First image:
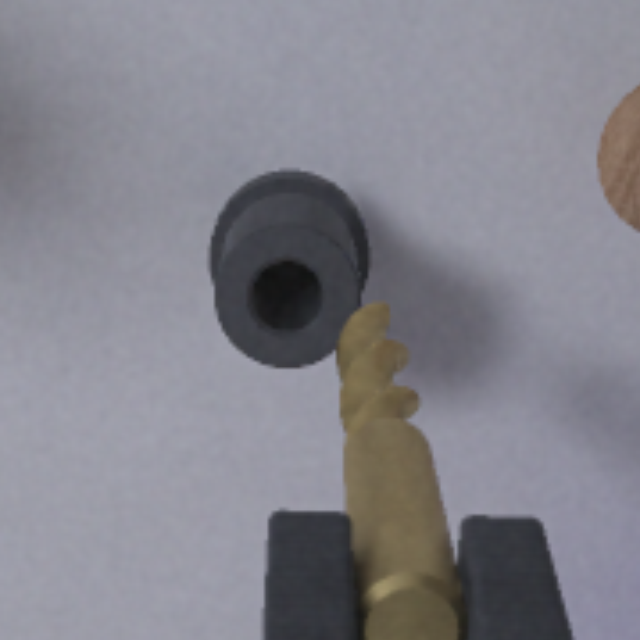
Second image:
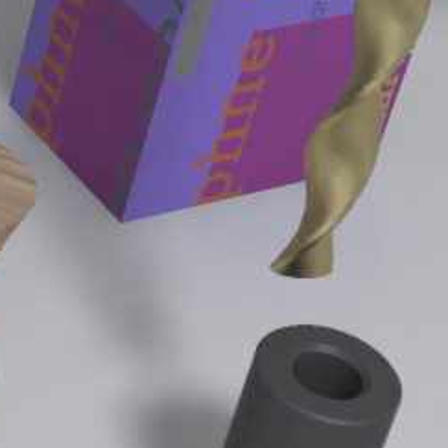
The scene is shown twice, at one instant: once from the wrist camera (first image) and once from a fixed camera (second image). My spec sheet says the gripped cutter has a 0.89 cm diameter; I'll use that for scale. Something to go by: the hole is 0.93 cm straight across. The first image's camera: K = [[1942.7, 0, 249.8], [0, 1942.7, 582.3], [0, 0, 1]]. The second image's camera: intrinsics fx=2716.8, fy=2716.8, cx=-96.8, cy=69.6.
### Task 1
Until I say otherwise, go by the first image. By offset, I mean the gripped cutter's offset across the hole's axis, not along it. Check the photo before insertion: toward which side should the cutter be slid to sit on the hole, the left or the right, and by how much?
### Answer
The left, 10.5 mm

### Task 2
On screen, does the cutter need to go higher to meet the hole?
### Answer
Yes

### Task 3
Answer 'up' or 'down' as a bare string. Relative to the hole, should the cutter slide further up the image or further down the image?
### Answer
up
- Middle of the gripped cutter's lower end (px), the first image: (369, 332)
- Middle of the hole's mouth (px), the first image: (287, 297)
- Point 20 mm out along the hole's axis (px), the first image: (286, 330)
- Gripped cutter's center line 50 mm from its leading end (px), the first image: (384, 437)
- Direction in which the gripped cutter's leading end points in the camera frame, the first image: [0.03, -0.34, 0.94]
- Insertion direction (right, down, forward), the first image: [0.03, -0.34, 0.94]
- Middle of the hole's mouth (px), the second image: (329, 371)
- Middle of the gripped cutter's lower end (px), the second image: (301, 268)
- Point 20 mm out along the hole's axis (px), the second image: (373, 247)
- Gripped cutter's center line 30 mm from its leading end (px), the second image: (367, 76)
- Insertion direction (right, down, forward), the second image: [-0.19, 0.82, 0.54]
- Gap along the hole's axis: 8.1 mm
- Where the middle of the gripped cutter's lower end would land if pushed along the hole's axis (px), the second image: (284, 317)
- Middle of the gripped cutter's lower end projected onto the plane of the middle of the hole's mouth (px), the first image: (367, 319)
